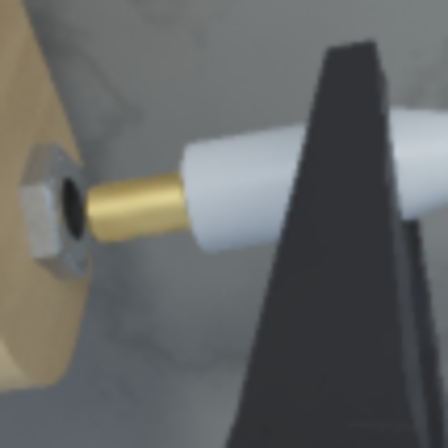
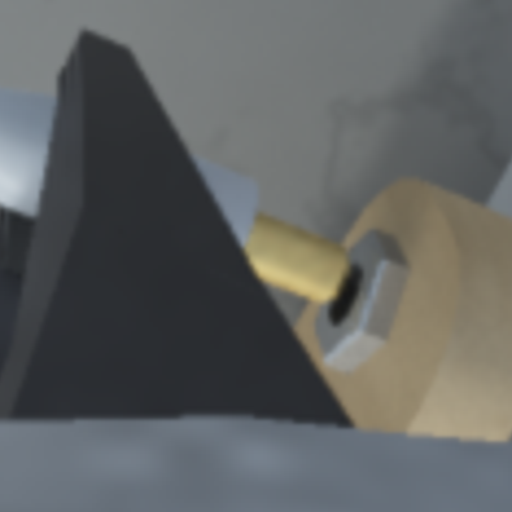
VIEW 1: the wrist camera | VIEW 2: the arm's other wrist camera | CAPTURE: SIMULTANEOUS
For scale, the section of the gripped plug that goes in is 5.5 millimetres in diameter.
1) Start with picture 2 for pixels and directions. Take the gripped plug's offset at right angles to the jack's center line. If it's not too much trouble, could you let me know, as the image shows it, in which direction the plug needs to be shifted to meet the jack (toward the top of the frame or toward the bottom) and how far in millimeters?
Toward the bottom of the frame, 1.3 mm
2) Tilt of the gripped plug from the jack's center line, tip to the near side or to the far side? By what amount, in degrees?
0.0 degrees
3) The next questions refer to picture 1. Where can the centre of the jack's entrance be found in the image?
[72, 209]
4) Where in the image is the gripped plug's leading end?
[90, 215]
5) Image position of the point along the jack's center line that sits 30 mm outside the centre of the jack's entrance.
[380, 157]
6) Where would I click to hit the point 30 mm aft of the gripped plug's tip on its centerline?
[397, 164]
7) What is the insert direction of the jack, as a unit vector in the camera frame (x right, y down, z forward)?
[-0.98, 0.17, 0.12]
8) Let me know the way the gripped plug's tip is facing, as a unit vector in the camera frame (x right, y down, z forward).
[-0.98, 0.17, 0.12]
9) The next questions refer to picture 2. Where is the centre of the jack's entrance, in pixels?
[345, 294]
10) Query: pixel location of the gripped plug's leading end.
[339, 276]
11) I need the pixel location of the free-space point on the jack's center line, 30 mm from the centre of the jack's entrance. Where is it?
[41, 172]
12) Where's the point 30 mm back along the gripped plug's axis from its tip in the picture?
[33, 152]
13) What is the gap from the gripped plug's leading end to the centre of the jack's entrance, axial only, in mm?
1.3 mm
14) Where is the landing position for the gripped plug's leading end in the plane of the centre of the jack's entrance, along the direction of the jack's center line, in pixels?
[352, 281]
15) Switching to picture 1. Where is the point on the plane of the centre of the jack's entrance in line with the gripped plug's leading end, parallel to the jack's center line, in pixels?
[77, 217]
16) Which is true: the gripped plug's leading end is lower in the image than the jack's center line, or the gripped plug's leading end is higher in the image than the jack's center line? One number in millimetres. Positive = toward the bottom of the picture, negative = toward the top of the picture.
0.9
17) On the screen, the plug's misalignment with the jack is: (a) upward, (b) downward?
(b) downward
